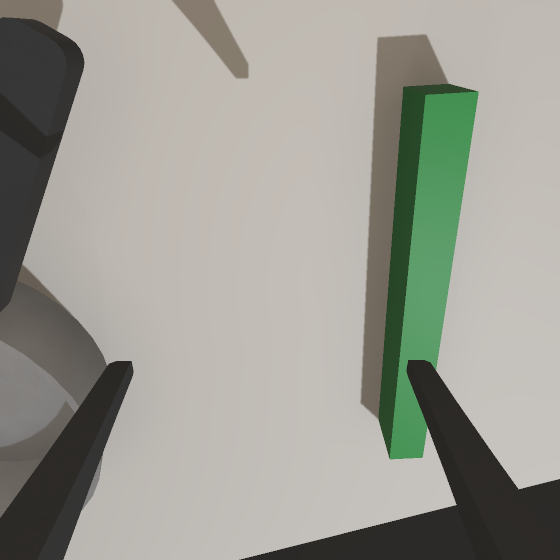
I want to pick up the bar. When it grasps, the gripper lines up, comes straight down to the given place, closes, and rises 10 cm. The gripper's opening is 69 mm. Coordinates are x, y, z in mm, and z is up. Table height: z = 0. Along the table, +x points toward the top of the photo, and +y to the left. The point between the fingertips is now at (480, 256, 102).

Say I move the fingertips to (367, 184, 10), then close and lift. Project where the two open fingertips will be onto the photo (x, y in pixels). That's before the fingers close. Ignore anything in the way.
(339, 413) and (460, 412)

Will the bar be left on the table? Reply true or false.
false

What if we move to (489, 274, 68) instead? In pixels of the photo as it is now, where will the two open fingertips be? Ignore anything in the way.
(100, 269) and (324, 269)

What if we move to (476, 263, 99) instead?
(111, 367) and (375, 366)
